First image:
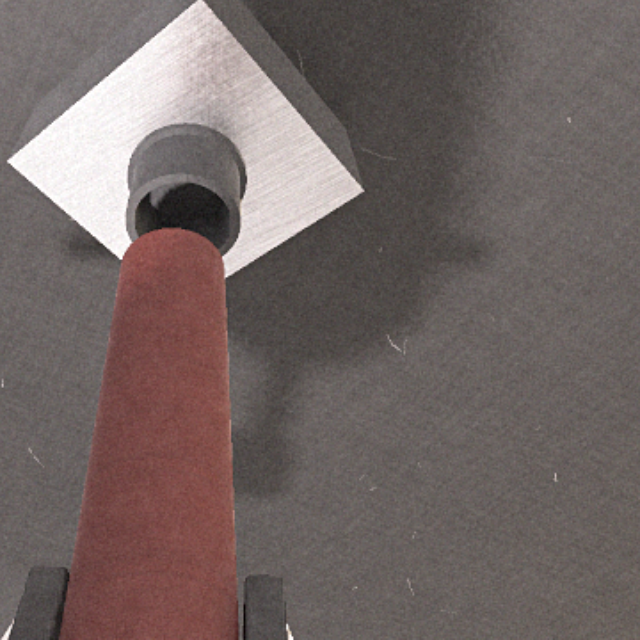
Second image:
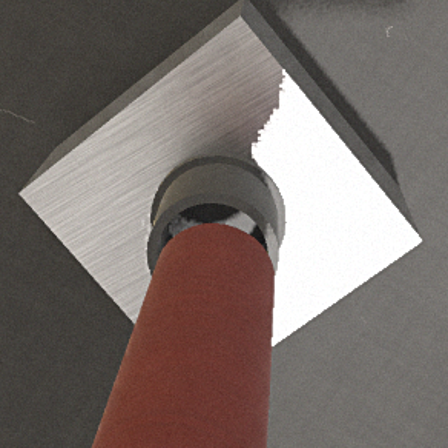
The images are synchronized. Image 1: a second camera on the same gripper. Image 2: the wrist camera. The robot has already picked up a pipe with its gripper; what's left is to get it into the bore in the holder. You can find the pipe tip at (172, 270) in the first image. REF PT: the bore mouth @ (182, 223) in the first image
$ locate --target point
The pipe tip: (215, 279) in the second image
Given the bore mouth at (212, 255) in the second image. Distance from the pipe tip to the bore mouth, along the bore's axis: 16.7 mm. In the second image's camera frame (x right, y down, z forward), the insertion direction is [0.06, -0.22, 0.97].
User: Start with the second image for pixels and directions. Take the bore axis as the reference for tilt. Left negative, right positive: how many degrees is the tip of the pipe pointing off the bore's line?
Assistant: 2°
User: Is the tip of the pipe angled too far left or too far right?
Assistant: Too far right
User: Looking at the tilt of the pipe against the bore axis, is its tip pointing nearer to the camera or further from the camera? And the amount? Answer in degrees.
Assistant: 1° nearer
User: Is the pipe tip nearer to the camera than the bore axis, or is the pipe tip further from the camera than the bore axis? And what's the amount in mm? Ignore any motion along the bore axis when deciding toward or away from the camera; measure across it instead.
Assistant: 3 mm nearer
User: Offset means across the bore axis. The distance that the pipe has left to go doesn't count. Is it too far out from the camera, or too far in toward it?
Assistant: Too far in toward the camera, 3 mm.
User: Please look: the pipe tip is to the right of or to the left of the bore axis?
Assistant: Right
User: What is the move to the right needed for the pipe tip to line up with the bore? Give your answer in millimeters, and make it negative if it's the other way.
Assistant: -1
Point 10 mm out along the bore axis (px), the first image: (180, 246)
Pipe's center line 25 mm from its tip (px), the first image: (168, 343)
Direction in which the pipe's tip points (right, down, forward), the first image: [-0.01, -0.55, 0.83]
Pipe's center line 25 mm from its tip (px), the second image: (202, 344)
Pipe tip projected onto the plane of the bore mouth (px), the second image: (219, 246)
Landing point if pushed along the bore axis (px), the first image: (177, 230)
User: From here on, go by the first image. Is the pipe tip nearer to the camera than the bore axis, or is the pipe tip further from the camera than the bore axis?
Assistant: Further
